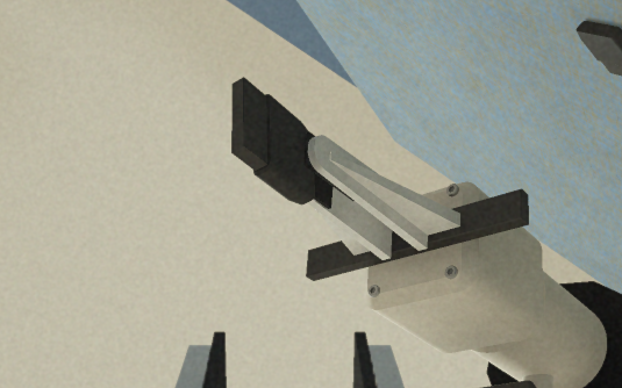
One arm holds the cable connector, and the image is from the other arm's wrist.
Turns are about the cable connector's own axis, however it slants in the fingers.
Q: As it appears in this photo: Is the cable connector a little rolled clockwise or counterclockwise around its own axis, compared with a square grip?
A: counterclockwise
